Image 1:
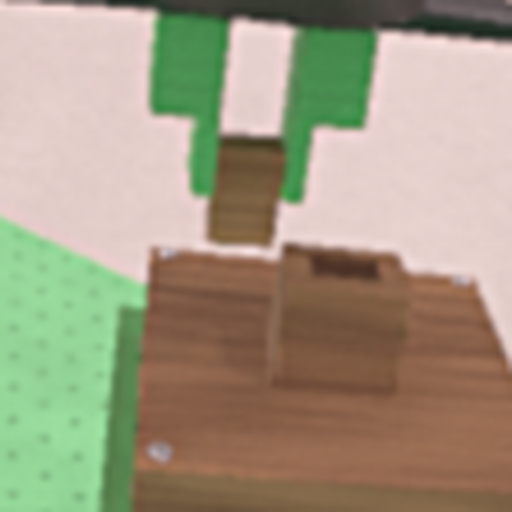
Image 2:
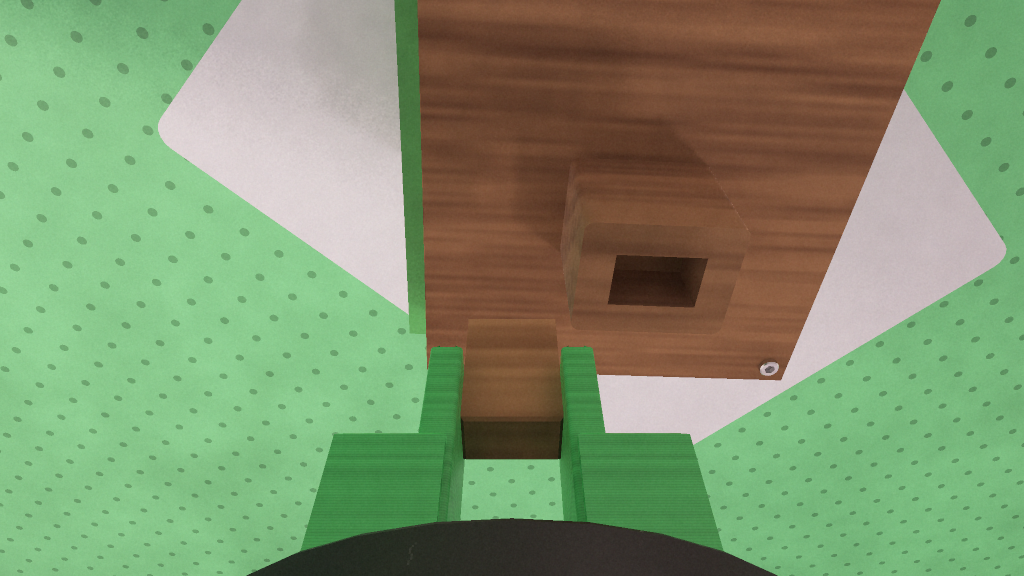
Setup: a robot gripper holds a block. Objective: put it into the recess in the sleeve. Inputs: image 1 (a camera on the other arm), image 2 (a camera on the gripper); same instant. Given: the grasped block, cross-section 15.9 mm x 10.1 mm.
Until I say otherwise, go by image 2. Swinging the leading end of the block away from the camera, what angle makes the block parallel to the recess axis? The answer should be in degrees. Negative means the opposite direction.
0.8

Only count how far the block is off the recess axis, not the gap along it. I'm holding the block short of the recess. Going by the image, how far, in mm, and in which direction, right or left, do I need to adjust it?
29.0 mm, right

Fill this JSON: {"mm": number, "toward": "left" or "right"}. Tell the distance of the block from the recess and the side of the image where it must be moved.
{"mm": 29.0, "toward": "right"}

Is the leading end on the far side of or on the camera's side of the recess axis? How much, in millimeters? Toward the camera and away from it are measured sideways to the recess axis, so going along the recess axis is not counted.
far side, 0.3 mm

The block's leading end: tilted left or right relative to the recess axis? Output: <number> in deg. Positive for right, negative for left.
1.2

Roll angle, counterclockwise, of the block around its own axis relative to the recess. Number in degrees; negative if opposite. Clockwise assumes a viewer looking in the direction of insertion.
3.4

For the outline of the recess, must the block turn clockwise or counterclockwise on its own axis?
clockwise
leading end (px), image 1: (238, 238)
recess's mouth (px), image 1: (345, 268)
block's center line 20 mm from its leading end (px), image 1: (247, 159)
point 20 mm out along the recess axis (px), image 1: (358, 193)
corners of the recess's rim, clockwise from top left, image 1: (308, 255), (377, 261), (383, 282), (312, 275)
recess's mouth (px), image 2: (656, 282)
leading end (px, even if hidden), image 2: (512, 338)
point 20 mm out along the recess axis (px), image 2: (680, 350)
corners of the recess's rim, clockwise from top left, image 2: (616, 254), (708, 258), (694, 307), (607, 304)
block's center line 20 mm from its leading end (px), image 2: (512, 419)
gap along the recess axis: 8.8 mm
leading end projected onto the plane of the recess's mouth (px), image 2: (511, 309)
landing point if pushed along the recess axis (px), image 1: (234, 272)
